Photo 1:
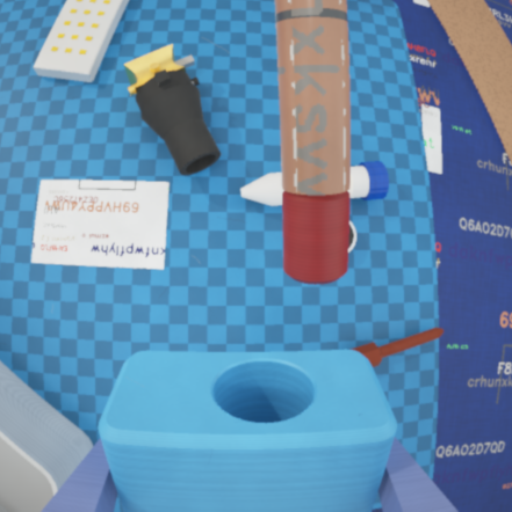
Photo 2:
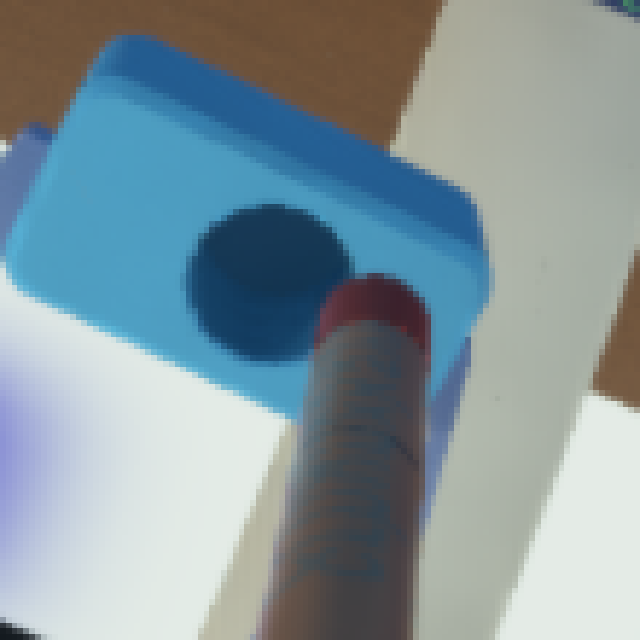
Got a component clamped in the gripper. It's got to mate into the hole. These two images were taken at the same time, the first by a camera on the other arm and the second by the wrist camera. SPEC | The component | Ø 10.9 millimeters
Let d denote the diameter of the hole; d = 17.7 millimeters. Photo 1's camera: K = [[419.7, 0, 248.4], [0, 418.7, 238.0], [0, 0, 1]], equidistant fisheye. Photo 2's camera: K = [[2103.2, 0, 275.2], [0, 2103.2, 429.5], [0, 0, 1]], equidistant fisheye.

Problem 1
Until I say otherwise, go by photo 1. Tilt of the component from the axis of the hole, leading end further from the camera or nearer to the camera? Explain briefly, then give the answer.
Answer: If it were straight, the component would be seen about 68° from end-on
It's seen about 66° from end-on
Its tail end leans 68 - 66 = 2° nearer to the camera, so its leading end points further from the camera
Answer: further
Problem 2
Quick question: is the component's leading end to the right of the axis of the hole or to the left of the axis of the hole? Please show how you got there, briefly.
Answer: Leading end at (315, 273), hole at (264, 387)
Gap along the axis ≈ 18.8 mm
Pushed straight in, it lands at (308, 364)
Its miss has a component of 43.5 px to the right
Scale that way ≈ 5.51 px/mm
Offset = 43.5 / 5.51 = 7.9 mm
Answer: right
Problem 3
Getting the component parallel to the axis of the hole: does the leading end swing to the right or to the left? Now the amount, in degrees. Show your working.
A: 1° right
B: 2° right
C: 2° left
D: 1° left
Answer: Leading end at (315, 273)
30 mm back along its center line: (314, 91)
If it were straight, that would be at (322, 91)
The difference has a component of 8.0 px to the left
At about 6.5 px/mm, that's 8.0 / 6.5 = 1.2 mm
Its tail end leans asin(1.2 / 30) = 2° that way, so its leading end points to the right
Answer: C
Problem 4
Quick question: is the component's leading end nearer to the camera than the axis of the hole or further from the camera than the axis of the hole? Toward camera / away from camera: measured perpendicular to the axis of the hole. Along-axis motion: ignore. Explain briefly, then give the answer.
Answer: Photo 1: leading end at (315, 273), hole at (264, 387)
Photo 2: leading end at (375, 324), hole at (271, 285)
Let g be the gap along the axis, d the offset away from photo 1's camera, and s the offset to the right in photo 1
s ≈ 7.9 mm
In photo 1 it looks 19.2 mm out along the axis: 0.79 g + 0.62 d - 0.04 s = 19.2
In photo 2 it looks 2.6 mm out along the axis: 0.3 g - 0.85 d + 0.43 s = 2.6
Solving: g = 18.8 mm, d = 7.6 mm
Answer: further
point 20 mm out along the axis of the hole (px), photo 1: (266, 283)
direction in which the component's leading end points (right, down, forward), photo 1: [0.05, 0.94, 0.33]
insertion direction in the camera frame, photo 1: [0.00, 0.95, 0.31]
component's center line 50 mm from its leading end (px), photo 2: (349, 538)
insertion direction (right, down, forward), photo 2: [0.03, -0.37, 0.93]
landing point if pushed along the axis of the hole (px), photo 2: (373, 267)
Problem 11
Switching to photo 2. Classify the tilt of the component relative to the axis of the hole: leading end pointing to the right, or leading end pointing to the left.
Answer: right
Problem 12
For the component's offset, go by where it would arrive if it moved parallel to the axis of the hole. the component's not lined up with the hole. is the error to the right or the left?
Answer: to the right
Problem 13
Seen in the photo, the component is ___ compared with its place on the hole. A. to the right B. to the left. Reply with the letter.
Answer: A
